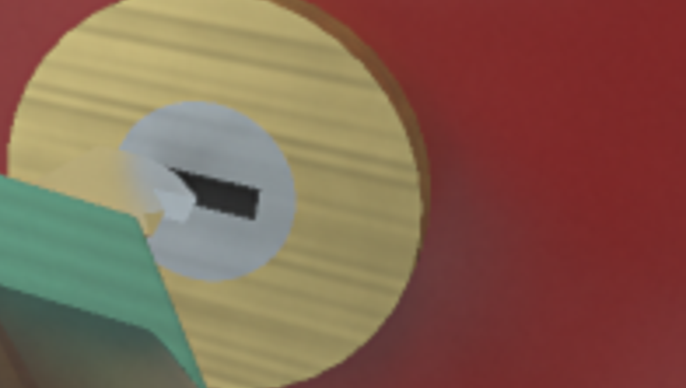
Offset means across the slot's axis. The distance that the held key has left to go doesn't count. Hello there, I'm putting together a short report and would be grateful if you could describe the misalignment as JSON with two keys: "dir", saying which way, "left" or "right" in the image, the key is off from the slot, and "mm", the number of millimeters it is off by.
{"dir": "left", "mm": 2.7}
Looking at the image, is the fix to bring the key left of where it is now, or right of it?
The fix is to bring it right.
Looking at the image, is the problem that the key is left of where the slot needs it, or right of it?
It's left of it.
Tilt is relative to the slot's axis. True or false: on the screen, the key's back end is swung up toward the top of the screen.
True
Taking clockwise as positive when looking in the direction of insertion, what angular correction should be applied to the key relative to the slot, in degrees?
-16.2°
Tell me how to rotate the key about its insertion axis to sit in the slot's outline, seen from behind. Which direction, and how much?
Counterclockwise, 16.2 degrees
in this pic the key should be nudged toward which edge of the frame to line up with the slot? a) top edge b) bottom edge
b
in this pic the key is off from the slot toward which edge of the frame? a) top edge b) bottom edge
a
